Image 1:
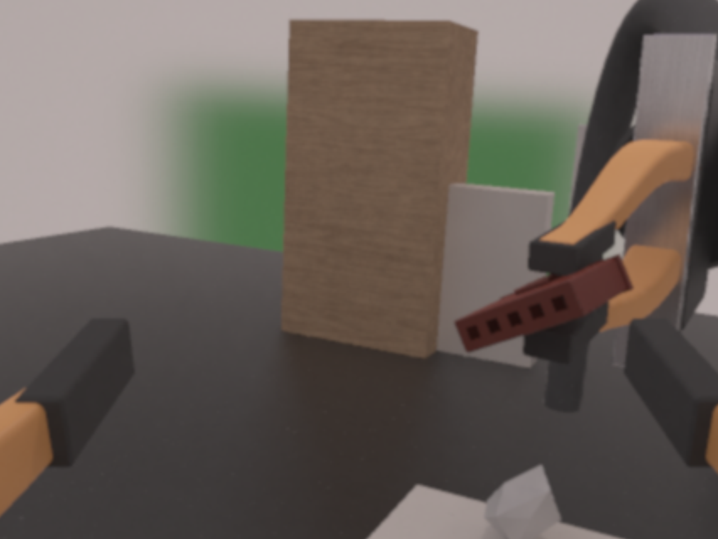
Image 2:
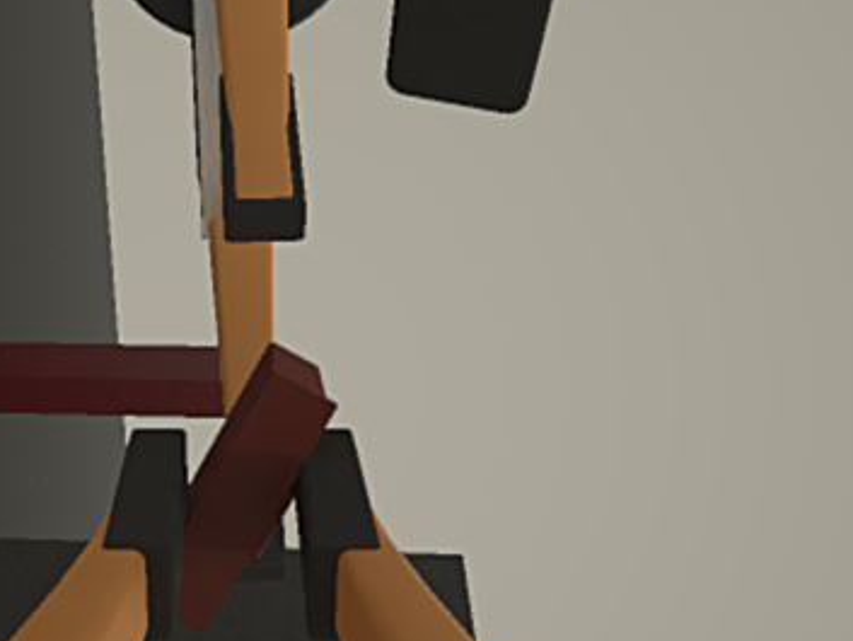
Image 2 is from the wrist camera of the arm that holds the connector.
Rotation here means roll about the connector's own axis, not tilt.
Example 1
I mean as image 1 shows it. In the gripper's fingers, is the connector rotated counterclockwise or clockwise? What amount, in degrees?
Counterclockwise, 29°
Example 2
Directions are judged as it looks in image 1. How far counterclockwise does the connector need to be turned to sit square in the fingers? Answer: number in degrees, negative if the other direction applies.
-29
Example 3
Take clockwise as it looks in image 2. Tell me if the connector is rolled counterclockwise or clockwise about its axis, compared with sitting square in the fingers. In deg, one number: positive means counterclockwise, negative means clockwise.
-29
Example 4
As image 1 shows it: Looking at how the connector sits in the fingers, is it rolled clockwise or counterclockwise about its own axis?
Counterclockwise
